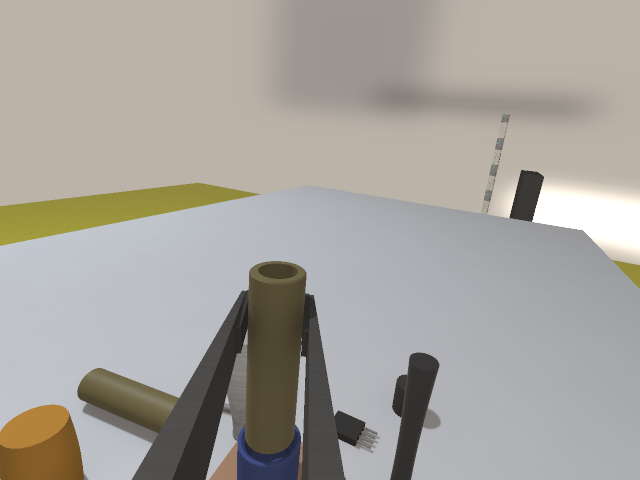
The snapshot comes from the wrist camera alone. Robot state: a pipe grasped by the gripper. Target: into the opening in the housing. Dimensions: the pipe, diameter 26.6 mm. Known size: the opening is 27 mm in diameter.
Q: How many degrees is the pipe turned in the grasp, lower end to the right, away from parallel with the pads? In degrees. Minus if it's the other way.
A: 0
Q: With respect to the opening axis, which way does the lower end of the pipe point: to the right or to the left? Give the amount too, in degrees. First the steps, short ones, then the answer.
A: Lower end at [269, 433]
50 mm back along its center line: [274, 354]
If it were straight, that would be at [274, 354]
The difference has a component of 0.1 px to the left
At about 2.0 px/mm, that's 0.1 / 2.0 = 0.0 mm
Its top leans asin(0.0 / 50) = 0° that way
Answer: 0 deg
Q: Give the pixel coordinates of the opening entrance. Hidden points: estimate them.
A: [269, 437]
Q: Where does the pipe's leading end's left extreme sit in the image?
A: [245, 433]
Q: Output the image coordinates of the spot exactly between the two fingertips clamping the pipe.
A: [277, 303]
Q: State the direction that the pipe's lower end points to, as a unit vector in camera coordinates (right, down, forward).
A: [-0.09, 0.95, 0.30]
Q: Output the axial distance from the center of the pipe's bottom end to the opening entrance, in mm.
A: 3.6
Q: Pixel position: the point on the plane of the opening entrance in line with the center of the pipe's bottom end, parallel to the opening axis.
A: [269, 438]
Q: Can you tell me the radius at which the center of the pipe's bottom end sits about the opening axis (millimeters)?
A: 0.2
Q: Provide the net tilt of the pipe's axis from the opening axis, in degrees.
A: 0
